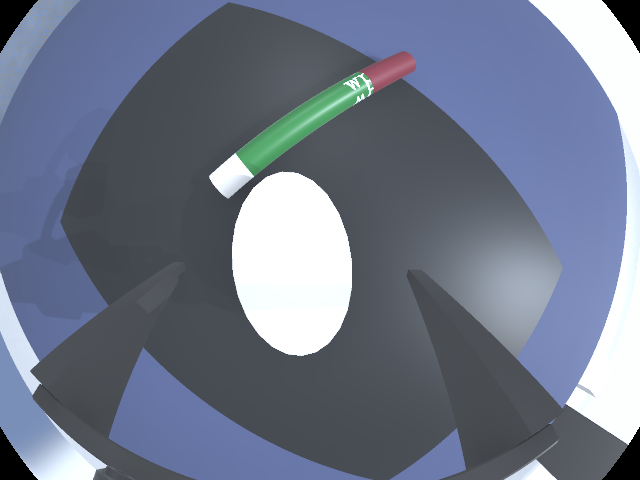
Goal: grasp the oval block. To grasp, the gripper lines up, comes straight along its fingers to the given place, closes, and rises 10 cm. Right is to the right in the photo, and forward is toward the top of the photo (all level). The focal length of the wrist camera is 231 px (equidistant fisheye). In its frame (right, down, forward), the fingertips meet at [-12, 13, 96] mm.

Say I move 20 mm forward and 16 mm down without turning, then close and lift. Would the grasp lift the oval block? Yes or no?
Yes

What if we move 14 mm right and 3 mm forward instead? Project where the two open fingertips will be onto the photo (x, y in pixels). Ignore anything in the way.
[210, 260] and [434, 264]

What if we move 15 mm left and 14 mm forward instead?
[160, 236] and [376, 242]
